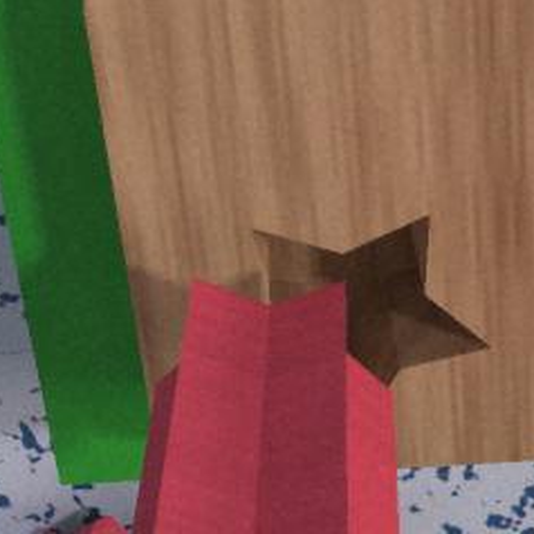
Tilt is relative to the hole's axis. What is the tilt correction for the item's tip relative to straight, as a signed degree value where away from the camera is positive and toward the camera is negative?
+3°
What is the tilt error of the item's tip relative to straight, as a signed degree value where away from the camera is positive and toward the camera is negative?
-3°
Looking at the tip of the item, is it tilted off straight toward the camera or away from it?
Toward
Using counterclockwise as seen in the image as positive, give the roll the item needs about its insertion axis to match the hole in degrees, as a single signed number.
4
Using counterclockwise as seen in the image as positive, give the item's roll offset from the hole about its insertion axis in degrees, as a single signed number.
-4
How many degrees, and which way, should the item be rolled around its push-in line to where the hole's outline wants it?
4° counterclockwise.
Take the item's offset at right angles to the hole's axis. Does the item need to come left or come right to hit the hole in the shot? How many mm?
Right, 9 mm
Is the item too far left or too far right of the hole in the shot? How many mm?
Left, 9 mm
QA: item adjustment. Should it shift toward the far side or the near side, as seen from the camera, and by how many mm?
Far side, 4 mm
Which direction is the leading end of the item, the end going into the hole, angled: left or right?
right
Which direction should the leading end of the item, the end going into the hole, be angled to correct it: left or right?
left
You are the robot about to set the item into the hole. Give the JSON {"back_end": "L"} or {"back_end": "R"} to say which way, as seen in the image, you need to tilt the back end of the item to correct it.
{"back_end": "R"}
